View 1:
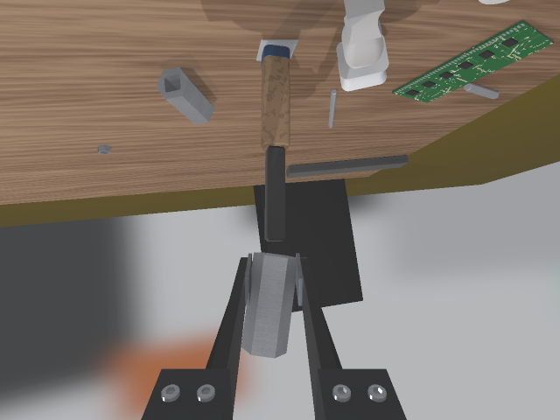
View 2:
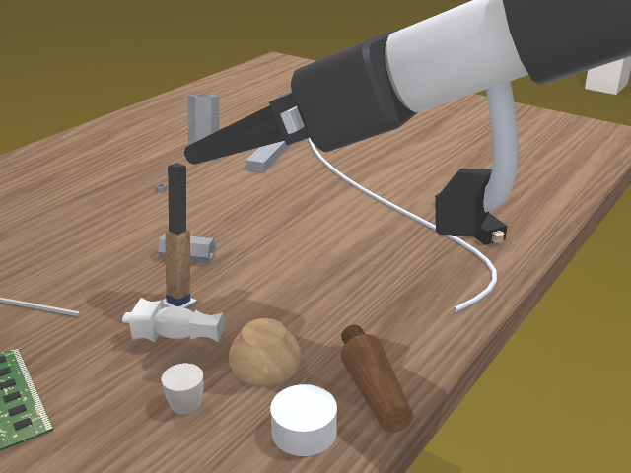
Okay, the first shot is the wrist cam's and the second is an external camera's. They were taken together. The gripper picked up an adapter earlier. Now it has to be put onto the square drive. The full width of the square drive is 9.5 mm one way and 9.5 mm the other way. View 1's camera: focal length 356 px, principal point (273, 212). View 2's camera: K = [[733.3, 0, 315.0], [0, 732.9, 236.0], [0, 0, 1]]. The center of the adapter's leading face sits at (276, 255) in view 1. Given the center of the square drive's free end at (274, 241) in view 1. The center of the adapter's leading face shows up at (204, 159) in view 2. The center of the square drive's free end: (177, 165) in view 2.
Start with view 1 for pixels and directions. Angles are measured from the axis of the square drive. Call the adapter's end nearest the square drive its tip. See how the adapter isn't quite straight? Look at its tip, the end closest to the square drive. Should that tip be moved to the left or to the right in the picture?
Left
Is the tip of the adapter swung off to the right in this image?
Yes.
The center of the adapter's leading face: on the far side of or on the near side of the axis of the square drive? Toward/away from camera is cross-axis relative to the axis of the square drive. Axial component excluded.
near side
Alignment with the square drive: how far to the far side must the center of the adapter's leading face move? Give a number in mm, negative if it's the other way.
22
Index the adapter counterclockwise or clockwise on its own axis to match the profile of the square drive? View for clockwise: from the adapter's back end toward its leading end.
clockwise
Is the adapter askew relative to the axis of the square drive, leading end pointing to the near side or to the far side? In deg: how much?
near side, 5.4°
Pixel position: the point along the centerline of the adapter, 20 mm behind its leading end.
(270, 298)
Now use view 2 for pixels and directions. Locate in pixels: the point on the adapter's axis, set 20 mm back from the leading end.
(203, 130)
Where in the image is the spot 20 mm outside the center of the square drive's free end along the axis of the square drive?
(176, 137)
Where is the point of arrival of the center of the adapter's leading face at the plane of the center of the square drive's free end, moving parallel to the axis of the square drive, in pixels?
(204, 171)
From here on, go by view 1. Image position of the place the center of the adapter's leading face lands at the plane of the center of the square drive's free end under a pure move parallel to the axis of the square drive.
(276, 237)
